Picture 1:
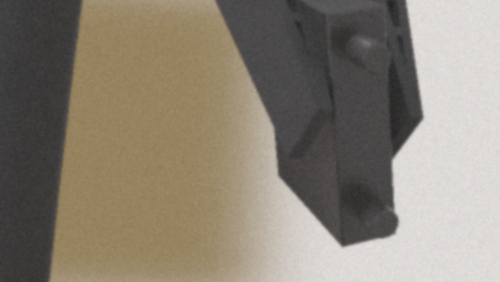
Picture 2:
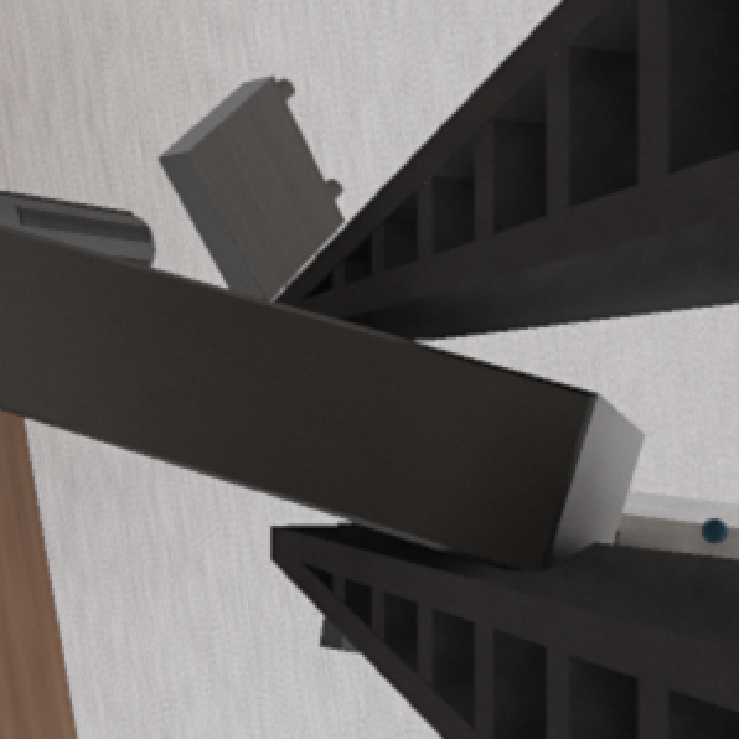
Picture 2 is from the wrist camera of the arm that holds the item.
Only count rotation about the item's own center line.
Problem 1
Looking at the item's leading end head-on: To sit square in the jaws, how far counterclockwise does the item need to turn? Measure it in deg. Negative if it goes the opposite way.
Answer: -16

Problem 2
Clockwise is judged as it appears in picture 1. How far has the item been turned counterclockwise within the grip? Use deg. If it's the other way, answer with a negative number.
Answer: 16

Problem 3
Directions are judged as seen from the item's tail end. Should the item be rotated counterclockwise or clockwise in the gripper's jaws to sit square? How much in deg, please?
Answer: counterclockwise, 16°

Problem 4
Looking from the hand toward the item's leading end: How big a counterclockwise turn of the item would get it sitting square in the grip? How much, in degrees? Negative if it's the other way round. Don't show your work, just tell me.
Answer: 16
